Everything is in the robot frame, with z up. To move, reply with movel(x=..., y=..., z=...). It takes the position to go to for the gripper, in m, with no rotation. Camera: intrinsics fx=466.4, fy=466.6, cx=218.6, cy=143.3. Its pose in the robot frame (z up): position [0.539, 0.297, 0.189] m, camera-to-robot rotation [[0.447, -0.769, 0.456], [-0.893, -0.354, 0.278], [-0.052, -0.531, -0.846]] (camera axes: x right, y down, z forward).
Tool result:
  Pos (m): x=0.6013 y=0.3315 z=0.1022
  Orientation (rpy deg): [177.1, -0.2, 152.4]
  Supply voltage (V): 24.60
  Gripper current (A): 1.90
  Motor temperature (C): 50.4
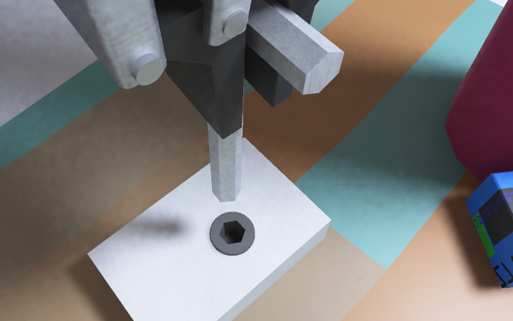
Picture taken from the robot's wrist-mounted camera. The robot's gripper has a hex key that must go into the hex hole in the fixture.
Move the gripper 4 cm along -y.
movel(x=0.6013, y=0.2915, z=0.1022)

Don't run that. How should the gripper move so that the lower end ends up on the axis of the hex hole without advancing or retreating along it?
movel(x=0.5991, y=0.3292, z=0.1022)
